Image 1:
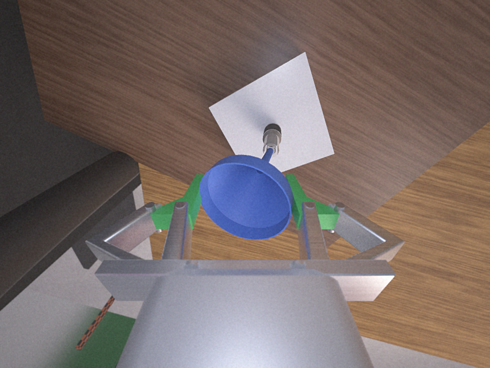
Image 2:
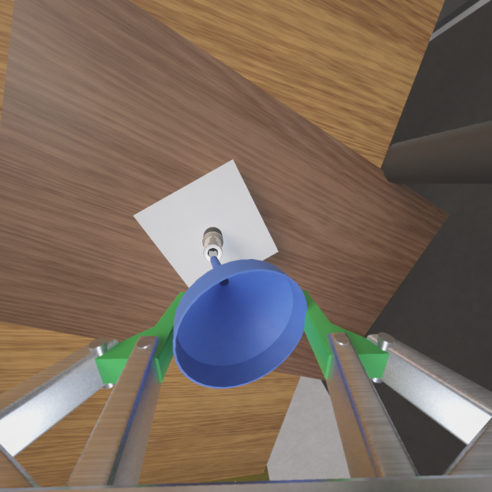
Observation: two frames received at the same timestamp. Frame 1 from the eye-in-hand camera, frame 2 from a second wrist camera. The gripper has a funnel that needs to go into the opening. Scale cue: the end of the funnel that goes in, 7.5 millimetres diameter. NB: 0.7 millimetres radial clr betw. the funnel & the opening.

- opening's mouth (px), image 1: (270, 150)
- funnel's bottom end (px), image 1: (270, 150)
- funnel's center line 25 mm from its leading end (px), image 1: (264, 163)
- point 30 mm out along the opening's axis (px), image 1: (269, 165)
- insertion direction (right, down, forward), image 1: [0.15, -0.56, 0.82]
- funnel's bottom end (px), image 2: (213, 259)
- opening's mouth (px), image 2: (212, 253)
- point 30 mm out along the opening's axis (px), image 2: (212, 268)
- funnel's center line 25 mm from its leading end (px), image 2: (220, 272)
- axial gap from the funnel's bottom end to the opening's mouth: 7.1 mm
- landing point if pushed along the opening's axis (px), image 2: (213, 256)
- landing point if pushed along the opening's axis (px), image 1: (270, 147)

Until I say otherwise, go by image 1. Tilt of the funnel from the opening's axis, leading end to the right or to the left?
right

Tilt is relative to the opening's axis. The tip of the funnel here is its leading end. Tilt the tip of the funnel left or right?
Left

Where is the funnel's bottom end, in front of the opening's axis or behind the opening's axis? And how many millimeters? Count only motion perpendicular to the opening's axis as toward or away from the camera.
in front, 2.7 mm

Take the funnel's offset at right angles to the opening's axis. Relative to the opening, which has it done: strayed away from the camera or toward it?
toward
